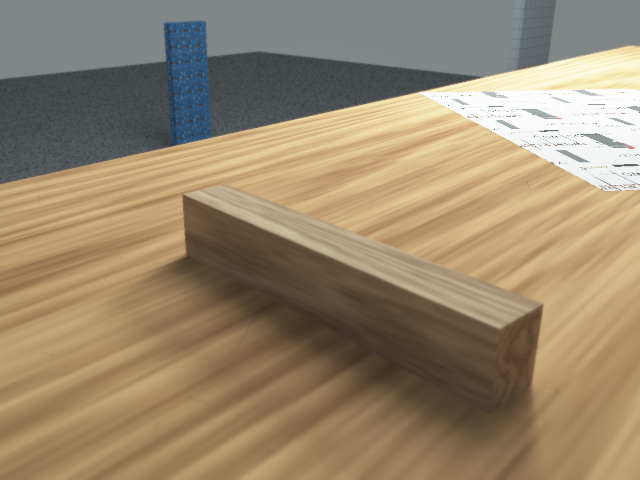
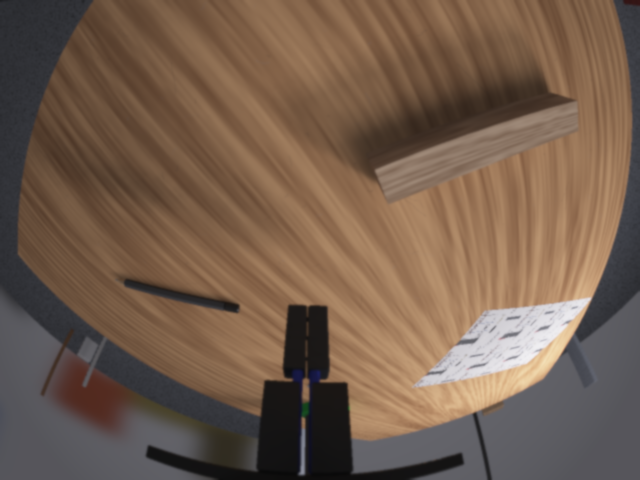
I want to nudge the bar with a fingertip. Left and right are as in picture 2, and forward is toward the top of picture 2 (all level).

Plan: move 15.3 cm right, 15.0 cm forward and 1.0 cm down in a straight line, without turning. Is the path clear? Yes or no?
Yes
